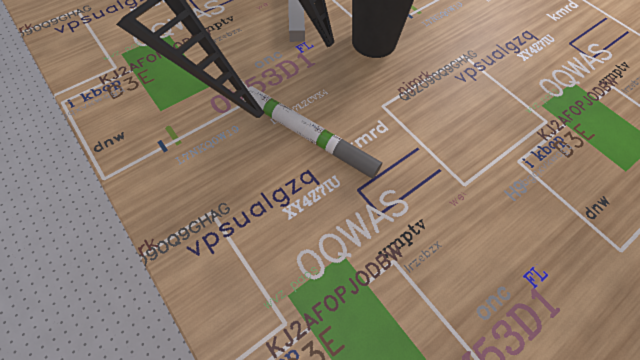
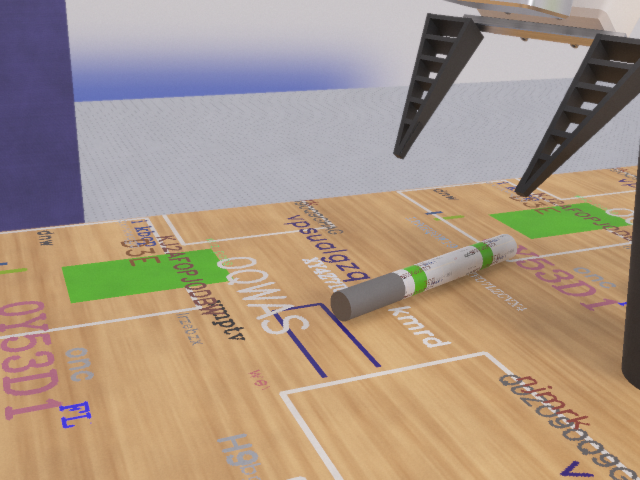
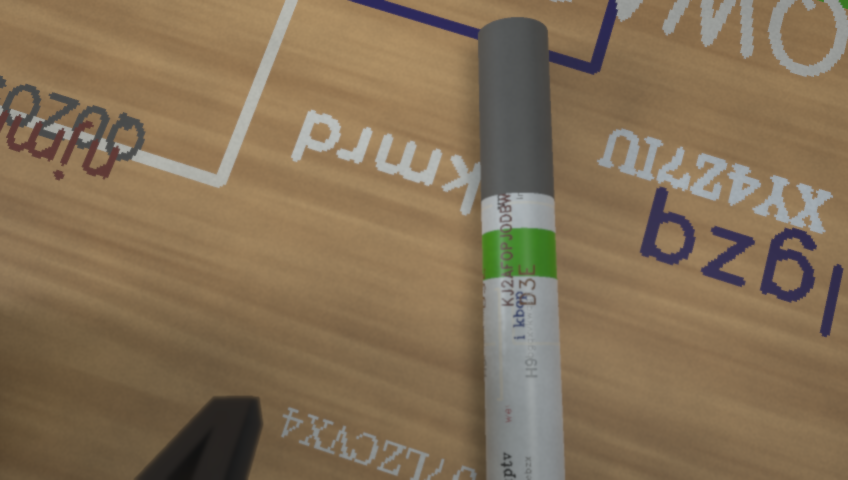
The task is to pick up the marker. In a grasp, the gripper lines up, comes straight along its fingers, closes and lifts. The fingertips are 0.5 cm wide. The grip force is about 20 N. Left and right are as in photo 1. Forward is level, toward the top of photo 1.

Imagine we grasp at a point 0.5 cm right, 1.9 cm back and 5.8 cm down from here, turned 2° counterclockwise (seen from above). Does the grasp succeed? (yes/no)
yes
